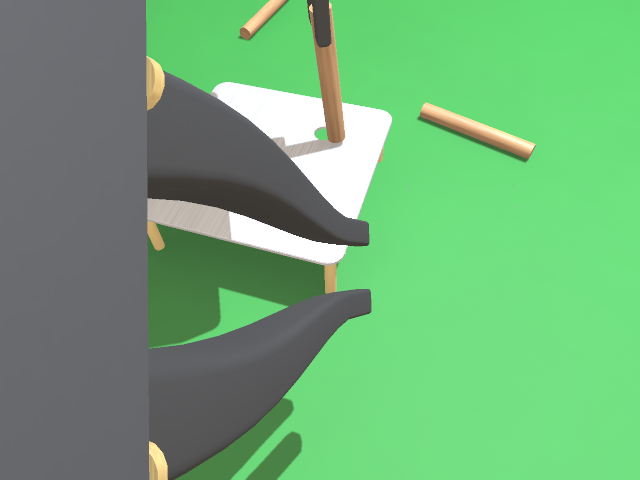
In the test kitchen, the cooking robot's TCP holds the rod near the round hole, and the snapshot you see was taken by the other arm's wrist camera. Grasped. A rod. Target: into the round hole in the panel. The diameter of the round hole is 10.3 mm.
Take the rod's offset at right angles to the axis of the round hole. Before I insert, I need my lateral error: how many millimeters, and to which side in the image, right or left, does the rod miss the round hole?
5.5 mm, right
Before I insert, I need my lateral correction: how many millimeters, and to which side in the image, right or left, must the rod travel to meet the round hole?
5.5 mm, left
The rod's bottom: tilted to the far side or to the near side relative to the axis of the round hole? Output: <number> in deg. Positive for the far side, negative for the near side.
1
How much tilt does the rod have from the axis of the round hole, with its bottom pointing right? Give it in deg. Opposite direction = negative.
6
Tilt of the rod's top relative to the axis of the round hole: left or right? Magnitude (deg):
Left, 6°
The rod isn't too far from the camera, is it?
No, it isn't.
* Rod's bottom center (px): [336, 136]
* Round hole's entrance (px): [324, 132]
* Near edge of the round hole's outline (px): [324, 139]
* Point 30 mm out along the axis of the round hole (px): [323, 79]
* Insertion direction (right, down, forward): [0.02, 0.61, 0.79]
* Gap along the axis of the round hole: 2.9 mm
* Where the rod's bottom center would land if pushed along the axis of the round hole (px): [336, 141]
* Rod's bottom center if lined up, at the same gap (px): [324, 127]
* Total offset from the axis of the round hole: 8.6 mm
